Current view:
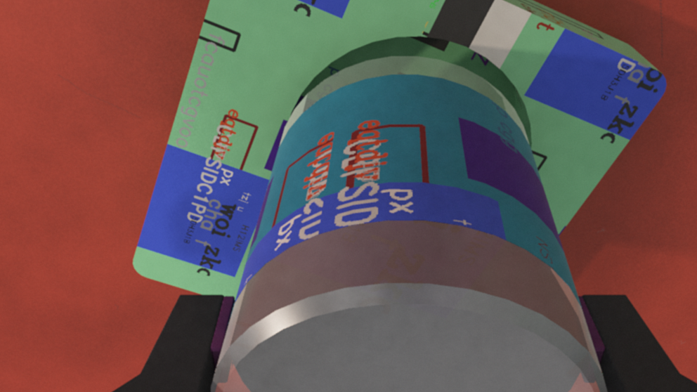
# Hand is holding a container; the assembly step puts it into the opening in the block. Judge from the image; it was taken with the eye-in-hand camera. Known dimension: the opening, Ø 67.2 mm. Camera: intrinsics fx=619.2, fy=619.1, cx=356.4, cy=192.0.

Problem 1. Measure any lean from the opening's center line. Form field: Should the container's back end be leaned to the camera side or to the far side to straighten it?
The back end should be leaned 4° to the camera side.
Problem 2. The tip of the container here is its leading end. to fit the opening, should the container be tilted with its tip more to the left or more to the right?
left
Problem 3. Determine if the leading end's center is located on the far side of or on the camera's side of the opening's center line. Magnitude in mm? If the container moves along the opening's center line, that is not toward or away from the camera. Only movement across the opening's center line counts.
0.0 mm
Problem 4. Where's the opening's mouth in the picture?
(407, 156)
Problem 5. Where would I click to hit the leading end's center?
(402, 167)
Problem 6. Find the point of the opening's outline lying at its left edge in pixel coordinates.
(287, 173)
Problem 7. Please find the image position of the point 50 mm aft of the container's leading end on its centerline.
(403, 308)
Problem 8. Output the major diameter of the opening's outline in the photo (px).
248 px
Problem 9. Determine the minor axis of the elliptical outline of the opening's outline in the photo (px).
216 px
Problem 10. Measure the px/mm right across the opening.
3.7
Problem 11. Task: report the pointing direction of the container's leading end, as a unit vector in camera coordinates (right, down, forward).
[0.05, -0.60, 0.80]
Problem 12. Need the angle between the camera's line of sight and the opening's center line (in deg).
29°
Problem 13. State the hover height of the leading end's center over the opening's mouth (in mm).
5.4 mm
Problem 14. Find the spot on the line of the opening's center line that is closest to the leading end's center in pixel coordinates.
(408, 166)
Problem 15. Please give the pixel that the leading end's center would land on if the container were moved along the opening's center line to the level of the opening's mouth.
(401, 157)
